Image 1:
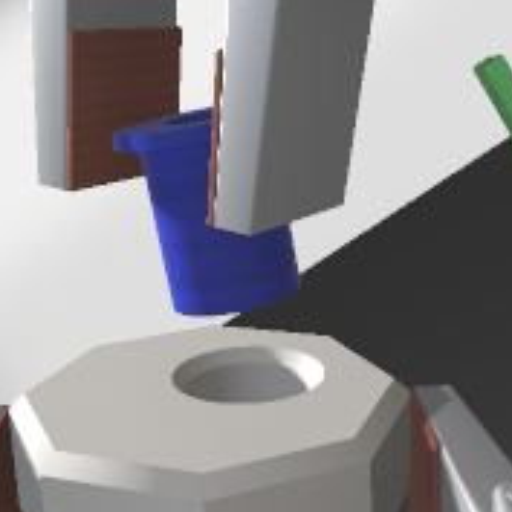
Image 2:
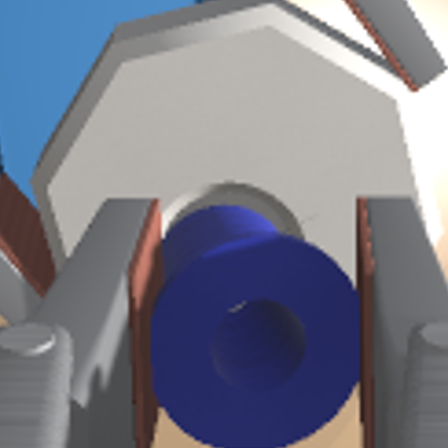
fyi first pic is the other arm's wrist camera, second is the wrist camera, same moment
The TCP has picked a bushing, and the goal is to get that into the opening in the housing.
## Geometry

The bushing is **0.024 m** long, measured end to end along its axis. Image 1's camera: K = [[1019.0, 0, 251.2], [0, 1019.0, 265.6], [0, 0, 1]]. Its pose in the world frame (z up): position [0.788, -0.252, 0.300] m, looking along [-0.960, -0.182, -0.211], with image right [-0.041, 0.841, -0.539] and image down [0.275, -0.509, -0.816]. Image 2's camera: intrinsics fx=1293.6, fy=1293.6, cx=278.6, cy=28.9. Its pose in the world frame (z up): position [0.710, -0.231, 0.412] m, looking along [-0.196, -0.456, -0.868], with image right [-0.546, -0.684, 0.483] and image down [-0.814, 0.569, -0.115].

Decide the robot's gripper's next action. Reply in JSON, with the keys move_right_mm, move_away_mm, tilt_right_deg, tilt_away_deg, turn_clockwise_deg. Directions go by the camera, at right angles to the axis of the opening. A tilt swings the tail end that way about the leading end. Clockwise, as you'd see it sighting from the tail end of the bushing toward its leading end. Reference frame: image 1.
{"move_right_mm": 1.0, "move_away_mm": 3.1, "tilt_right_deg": 8, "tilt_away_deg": -2, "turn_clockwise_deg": 0}
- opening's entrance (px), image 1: (247, 373)
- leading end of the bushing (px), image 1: (237, 294)
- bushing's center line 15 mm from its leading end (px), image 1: (215, 184)
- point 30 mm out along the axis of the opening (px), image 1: (238, 159)
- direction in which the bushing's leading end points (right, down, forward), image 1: [0.19, 0.95, 0.24]
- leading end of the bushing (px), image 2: (220, 274)
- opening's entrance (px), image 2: (226, 260)
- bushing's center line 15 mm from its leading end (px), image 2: (243, 316)
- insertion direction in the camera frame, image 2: [-0.07, -0.19, 0.98]
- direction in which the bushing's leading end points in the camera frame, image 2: [-0.21, -0.13, 0.97]
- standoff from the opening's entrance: 12.5 mm
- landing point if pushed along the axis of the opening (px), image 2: (218, 238)
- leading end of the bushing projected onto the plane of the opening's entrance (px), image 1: (241, 382)
